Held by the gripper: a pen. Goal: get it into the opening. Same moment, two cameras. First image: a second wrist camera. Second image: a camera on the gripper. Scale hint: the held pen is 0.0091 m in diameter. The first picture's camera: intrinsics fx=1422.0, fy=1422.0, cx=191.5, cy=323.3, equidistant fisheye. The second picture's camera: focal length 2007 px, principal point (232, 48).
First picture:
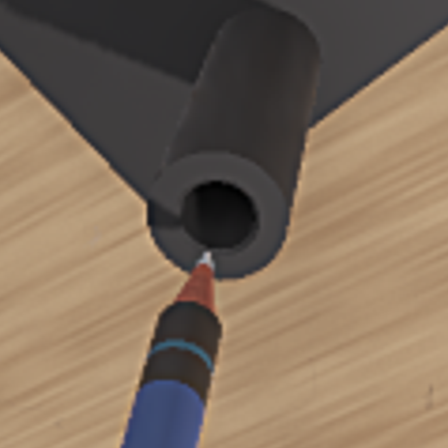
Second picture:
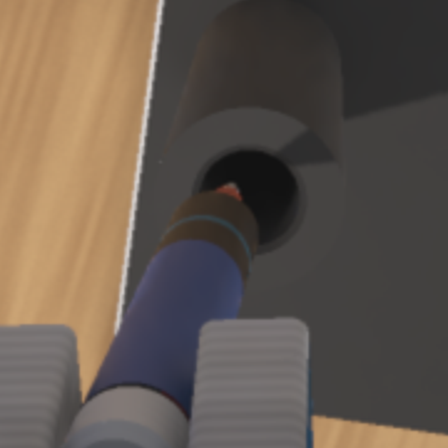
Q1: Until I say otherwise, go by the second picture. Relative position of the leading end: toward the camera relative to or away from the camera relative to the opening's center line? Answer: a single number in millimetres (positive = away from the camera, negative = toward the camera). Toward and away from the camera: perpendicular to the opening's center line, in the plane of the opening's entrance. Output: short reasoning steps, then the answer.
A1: The second picture: leading end at (231, 187), opening at (249, 200)
The first picture: leading end at (207, 254), opening at (216, 217)
Let g be the gap along the axis, d the offset away from the second picture's camera, and s the offset to the right in the second picture
s ≈ -2.1 mm
In the second picture it looks -1.1 mm out along the axis: 0.28 g + 0.96 d + 0.02 s = -1.1
In the first picture it looks 5.5 mm out along the axis: 0.45 g - 0.74 d - 0.49 s = 5.5
Solving: g = 5.5 mm, d = -2.7 mm
So: -2.7

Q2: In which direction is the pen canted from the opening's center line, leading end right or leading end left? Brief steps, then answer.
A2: Leading end at (231, 187)
50 mm back along its center line: (178, 325)
If it were straight, that would be at (204, 344)
The difference has a component of 28.2 px left
At about 11.69 px/mm, that's 28.2 / 11.69 = 2.4 mm
Its tail end leans asin(2.4 / 50) = 3° that way, so its leading end points right
So: right

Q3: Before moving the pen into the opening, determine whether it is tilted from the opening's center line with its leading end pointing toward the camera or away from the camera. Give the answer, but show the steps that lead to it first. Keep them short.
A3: If it were straight, the pen would be seen about 16° from end-on
It's seen about 15° from end-on
Its tail end leans 16 - 15 = 1° toward the camera, so its leading end points away from the camera
So: away

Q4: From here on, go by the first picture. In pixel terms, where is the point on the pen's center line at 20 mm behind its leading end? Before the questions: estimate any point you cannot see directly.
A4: (189, 328)

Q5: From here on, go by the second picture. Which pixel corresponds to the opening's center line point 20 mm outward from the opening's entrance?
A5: (241, 253)

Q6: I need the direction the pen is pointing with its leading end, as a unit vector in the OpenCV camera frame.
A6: [0.09, -0.17, 0.98]

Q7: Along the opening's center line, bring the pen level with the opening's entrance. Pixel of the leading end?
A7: (233, 174)

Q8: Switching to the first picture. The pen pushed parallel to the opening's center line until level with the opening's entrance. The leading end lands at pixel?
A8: (212, 237)
